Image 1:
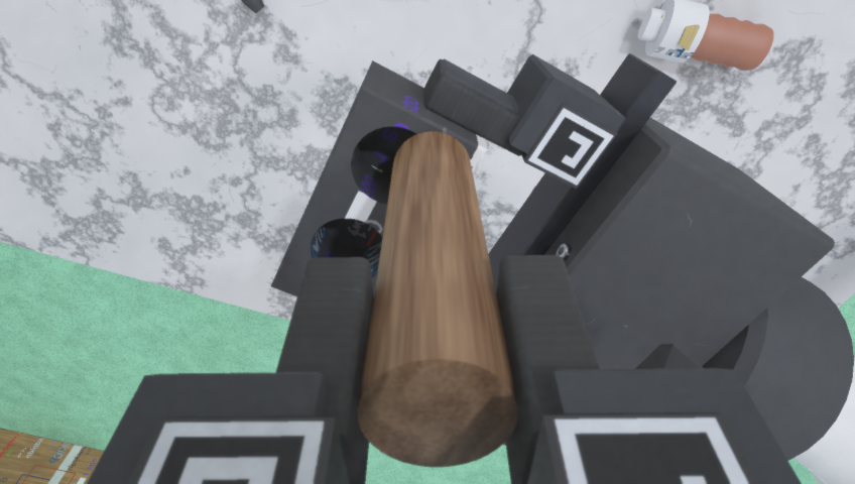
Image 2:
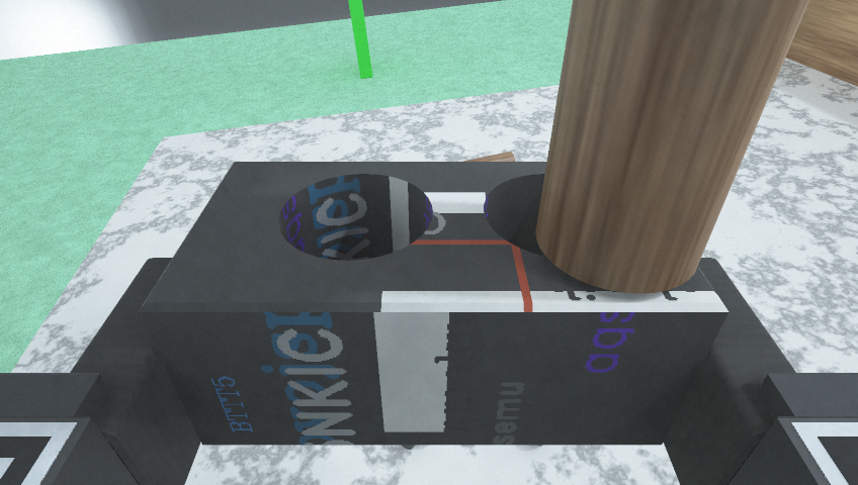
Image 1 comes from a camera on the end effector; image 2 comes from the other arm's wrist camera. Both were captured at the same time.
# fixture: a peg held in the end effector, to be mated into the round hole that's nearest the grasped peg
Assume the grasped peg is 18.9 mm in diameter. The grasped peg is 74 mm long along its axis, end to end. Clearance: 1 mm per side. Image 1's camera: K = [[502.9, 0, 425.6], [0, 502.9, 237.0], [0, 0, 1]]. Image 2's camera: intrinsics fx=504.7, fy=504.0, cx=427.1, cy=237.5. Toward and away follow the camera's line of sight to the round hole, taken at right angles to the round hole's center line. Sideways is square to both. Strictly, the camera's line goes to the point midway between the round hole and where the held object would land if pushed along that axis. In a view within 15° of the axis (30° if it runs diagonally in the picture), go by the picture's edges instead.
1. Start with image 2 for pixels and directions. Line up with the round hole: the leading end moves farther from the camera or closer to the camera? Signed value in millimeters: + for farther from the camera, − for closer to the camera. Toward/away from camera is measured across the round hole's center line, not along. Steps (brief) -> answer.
Image 2: leading end at (614, 240), round hole at (560, 211)
Image 1: leading end at (432, 168), round hole at (393, 167)
Let g be the gap along the axis, d the offset away from image 2's camera, and s the offset to the right in image 2
s ≈ 7.3 mm
In image 2 it looks -2.3 mm out along the axis: 0.84 g + 0.54 d - 0.03 s = -2.3
In image 1 it looks -1.1 mm out along the axis: 0.4 g - 0.58 d - 0.71 s = -1.1
Solving: g = 1.4 mm, d = -6.1 mm
Answer: 6.1
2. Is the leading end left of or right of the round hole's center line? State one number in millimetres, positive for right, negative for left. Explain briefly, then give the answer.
Leading end at (614, 240), round hole at (560, 211)
Gap along the axis ≈ 1.4 mm
Pushed straight in, it lands at (611, 249)
Its miss has a component of 58.5 px right
Scale that way ≈ 8.03 px/mm
Offset = 58.5 / 8.03 = 7.3 mm
Answer: 7.3
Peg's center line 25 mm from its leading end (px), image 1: (433, 218)
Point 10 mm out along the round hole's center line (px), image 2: (572, 145)
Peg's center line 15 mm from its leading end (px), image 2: (646, 125)
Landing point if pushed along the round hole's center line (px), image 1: (432, 166)
